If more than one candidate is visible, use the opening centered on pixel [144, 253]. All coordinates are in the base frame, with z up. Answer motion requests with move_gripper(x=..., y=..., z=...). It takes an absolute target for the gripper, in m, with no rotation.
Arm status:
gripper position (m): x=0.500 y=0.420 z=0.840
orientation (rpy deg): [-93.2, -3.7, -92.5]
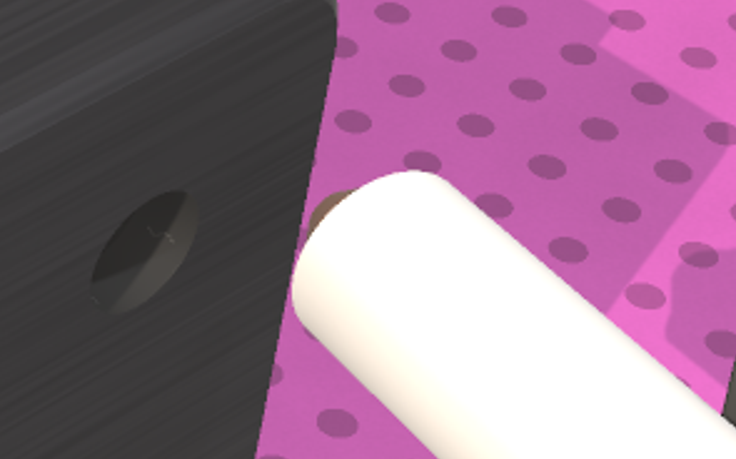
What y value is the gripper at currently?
0.420 m
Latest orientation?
[-93.2, -3.7, -92.5]
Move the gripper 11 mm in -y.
move_gripper(x=0.500, y=0.409, z=0.840)
